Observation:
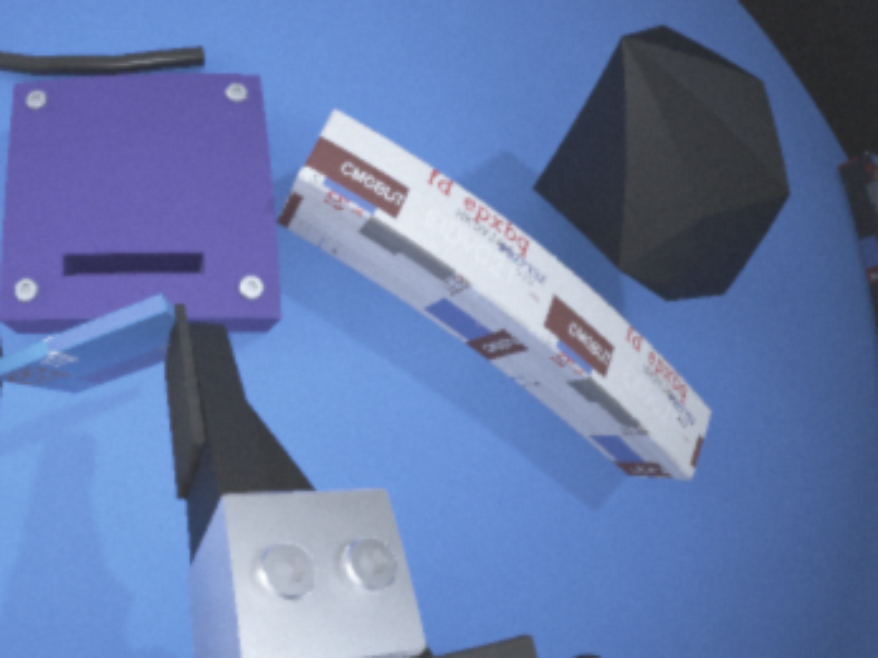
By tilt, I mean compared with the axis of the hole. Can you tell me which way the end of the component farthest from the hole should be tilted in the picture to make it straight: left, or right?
Right

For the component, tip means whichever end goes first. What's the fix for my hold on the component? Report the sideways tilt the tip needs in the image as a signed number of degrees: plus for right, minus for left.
-11°

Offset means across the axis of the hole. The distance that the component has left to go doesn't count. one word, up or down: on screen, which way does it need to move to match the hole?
up

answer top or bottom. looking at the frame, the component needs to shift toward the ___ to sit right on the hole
top

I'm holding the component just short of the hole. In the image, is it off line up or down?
down

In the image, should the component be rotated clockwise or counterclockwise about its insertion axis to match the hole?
clockwise

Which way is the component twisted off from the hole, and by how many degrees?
Counterclockwise, 18°

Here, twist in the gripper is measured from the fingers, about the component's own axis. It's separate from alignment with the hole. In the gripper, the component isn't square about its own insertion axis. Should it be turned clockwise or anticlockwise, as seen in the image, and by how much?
clockwise, 18°
